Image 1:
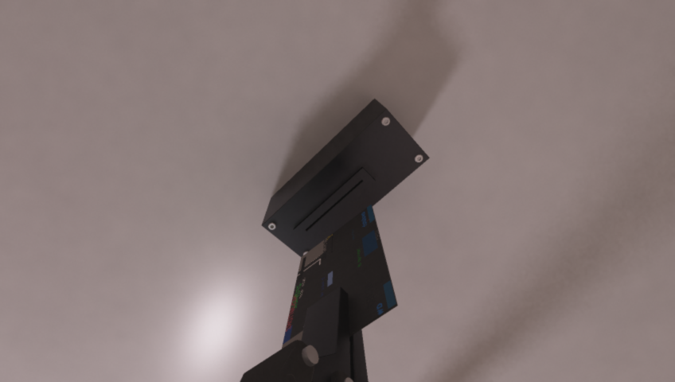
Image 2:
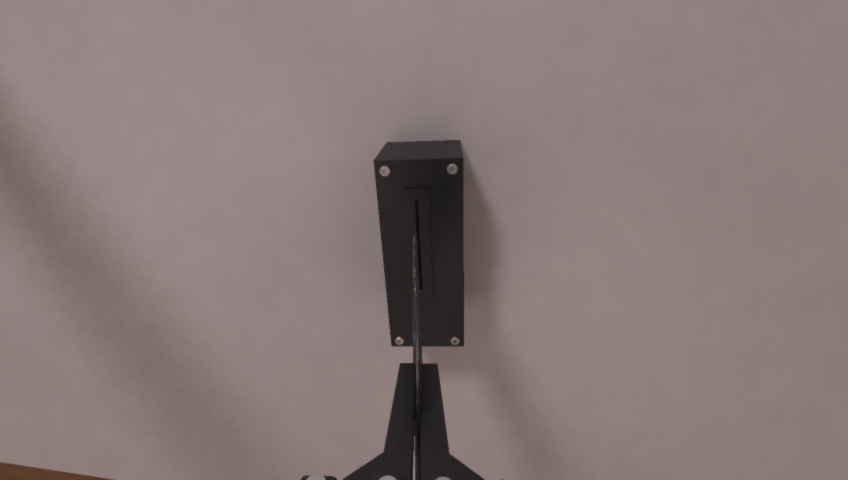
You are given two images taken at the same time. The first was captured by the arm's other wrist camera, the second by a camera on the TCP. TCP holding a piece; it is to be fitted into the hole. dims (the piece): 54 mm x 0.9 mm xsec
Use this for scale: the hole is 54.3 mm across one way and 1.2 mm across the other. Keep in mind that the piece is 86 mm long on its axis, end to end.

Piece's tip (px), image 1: [335, 231]
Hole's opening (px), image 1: [333, 206]
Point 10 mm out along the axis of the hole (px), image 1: [334, 213]
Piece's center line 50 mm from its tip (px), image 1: [334, 282]
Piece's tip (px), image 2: [414, 279]
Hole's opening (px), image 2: [418, 247]
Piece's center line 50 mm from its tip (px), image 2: [416, 351]
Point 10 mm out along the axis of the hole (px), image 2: [417, 255]
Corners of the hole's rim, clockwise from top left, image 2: [415, 202], [417, 201], [422, 288], [420, 289]
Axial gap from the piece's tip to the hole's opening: 34.2 mm
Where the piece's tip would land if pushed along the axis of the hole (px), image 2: [418, 247]
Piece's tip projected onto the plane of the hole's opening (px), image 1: [333, 206]
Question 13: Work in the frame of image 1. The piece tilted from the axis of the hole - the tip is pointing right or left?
Right
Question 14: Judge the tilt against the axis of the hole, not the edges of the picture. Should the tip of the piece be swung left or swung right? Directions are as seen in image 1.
It should be swung left.
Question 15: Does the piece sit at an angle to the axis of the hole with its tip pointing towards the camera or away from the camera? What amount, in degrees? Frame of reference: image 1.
Away, 4 degrees
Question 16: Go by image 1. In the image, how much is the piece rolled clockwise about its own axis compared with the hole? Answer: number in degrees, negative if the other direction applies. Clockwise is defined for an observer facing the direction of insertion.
4
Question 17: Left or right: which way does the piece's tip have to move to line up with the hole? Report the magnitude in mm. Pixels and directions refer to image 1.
Left, 0.1 mm
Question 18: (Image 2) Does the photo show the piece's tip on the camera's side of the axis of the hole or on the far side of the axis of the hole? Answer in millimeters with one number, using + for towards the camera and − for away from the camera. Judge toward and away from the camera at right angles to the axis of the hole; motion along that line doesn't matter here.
-0.1
